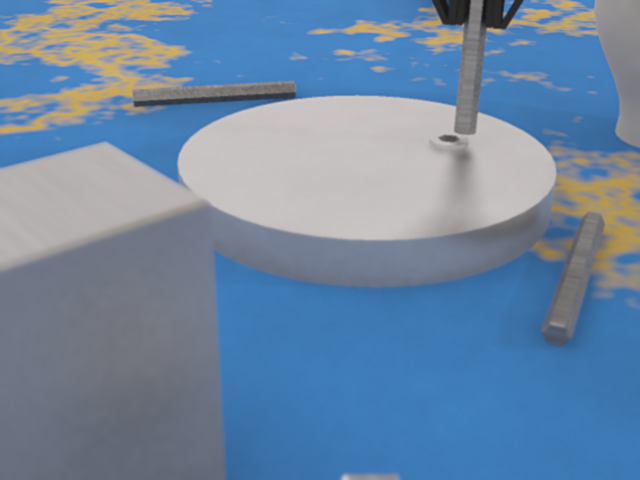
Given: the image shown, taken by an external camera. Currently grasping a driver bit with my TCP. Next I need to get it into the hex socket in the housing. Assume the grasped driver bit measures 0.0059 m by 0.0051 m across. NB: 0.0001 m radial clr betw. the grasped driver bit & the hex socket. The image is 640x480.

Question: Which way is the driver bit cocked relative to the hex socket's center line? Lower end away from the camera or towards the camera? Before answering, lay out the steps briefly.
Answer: If it were straight, the driver bit would be seen about 70° from end-on
It's seen about 81° from end-on
Its back end leans 81 - 70 = 11° away from the camera, so its lower end points towards the camera
Final answer: Towards
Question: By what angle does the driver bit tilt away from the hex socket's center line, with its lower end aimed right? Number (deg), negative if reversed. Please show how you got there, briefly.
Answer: Lower end at (464, 133)
30 mm back along its center line: (476, 17)
If it were straight, that would be at (474, 20)
The difference has a component of 2.1 px right
At about 3.98 px/mm, that's 2.1 / 3.98 = 0.5 mm
Its back end leans asin(0.5 / 30) = 1° that way, so its lower end points left
Final answer: -1
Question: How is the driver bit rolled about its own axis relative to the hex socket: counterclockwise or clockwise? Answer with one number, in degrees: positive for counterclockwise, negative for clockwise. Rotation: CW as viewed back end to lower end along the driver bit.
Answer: -2
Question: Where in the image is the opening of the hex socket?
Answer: (449, 138)
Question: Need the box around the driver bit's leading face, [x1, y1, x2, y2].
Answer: [454, 131, 475, 135]
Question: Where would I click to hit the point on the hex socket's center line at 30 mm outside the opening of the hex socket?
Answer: (457, 27)
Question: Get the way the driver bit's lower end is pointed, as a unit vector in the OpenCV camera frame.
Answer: [-0.06, 0.96, 0.28]
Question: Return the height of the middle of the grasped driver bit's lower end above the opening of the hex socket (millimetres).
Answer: 1.8 mm
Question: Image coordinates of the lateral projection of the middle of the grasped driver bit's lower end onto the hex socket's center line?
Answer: (449, 132)
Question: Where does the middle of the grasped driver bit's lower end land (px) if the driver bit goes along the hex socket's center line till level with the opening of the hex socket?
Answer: (464, 139)
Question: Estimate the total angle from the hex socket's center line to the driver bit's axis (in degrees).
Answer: 11°
